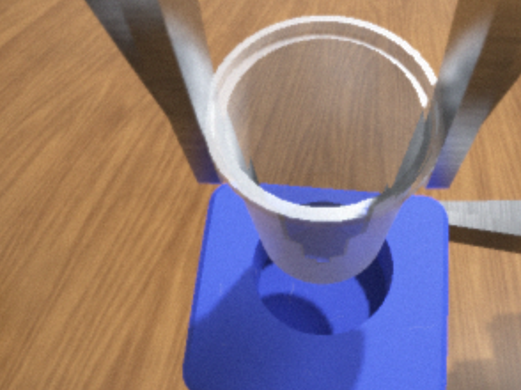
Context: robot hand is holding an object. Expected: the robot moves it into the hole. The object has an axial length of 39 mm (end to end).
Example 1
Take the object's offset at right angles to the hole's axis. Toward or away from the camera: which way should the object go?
Toward the camera

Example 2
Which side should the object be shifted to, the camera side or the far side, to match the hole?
The camera side, 2 mm.
